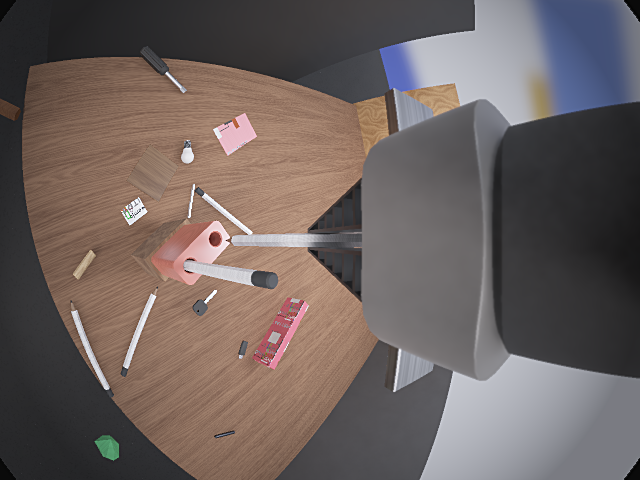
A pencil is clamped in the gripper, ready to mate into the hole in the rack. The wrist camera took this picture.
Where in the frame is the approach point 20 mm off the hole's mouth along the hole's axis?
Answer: (227, 238)
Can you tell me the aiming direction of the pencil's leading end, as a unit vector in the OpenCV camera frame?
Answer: [-0.85, 0.00, 0.53]
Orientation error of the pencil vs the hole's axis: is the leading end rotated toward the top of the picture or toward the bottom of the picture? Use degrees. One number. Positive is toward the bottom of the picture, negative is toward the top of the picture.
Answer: 0.2
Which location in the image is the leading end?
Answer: (225, 240)
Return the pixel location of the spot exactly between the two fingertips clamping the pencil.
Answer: (314, 239)
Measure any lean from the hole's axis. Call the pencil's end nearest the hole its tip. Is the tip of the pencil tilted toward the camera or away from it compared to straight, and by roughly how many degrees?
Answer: Toward the camera, 2.4°
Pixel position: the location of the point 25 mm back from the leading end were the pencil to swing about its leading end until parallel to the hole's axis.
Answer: (243, 240)
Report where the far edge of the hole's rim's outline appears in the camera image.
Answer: (221, 239)
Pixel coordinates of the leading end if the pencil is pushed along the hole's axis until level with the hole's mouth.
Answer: (218, 240)
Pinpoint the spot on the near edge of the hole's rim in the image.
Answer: (209, 239)
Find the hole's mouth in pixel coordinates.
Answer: (215, 239)
